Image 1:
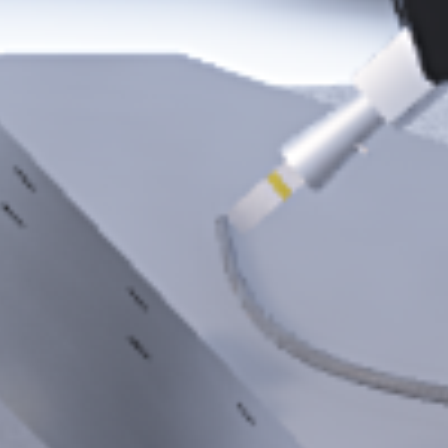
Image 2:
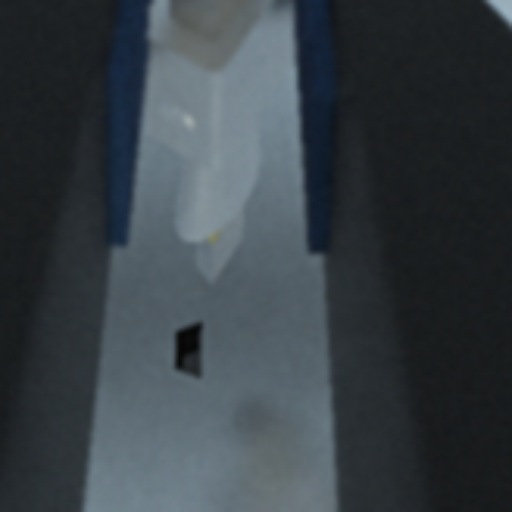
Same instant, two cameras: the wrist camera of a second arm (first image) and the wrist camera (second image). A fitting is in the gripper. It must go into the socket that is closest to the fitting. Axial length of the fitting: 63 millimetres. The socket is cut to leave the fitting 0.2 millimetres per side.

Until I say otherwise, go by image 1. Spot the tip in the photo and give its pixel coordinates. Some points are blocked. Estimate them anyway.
[235, 225]
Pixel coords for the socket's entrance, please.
[138, 299]
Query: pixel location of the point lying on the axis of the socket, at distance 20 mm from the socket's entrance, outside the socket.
[235, 216]
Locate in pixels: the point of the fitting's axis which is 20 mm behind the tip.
[336, 138]
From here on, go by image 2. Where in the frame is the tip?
[216, 256]
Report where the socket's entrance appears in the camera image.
[188, 349]
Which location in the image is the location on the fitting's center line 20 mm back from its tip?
[219, 142]
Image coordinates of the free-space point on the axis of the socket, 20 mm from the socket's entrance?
[163, 253]
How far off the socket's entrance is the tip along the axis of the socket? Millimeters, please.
20 mm
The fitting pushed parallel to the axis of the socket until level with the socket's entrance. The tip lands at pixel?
[235, 349]
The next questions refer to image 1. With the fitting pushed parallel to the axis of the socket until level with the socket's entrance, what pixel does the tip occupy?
[138, 308]
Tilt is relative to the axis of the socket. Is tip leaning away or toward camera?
away
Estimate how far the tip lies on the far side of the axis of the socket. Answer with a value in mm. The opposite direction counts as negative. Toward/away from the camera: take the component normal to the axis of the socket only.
-4
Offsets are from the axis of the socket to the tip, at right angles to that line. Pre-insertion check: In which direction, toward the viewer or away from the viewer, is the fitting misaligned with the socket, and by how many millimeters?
Toward the viewer, 4 mm
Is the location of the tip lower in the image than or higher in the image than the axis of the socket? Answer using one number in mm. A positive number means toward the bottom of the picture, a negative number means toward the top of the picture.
1
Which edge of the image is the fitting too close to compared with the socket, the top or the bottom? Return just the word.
bottom
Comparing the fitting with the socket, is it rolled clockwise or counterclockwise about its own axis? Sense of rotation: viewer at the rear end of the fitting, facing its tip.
Clockwise
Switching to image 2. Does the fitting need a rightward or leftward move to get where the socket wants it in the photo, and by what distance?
Leftward, 4 mm
